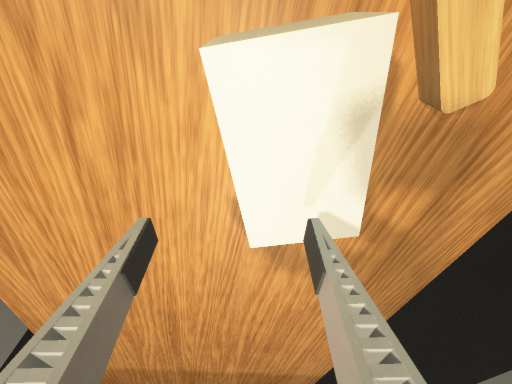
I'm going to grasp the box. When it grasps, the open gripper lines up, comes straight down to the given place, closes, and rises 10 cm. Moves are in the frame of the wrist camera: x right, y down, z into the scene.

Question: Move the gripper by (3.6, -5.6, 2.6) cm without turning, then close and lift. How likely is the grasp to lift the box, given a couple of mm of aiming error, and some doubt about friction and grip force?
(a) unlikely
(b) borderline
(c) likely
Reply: b

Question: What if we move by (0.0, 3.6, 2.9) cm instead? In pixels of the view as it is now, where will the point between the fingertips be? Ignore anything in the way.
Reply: (235, 276)

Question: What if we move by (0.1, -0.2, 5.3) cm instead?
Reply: (240, 215)

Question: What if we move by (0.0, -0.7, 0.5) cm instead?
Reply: (231, 215)

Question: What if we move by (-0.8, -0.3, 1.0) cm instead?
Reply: (218, 222)
